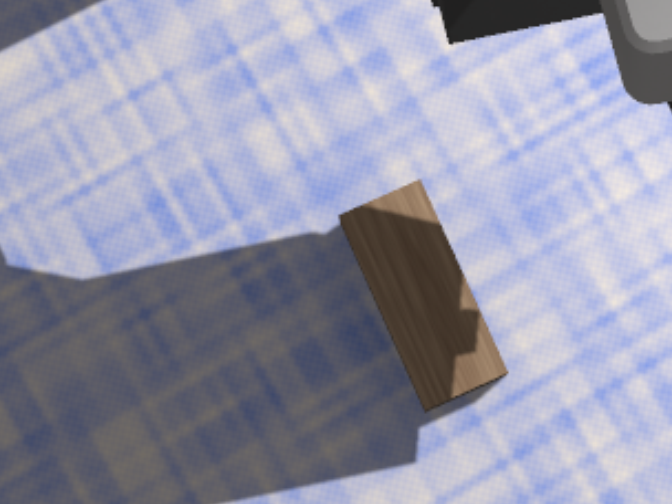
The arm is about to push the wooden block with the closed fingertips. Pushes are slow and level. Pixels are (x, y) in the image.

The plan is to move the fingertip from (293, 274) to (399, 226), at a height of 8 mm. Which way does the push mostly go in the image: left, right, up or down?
right

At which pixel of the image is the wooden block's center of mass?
(422, 296)

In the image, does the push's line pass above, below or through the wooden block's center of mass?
Above it

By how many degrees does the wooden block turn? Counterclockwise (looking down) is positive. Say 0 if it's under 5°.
-33
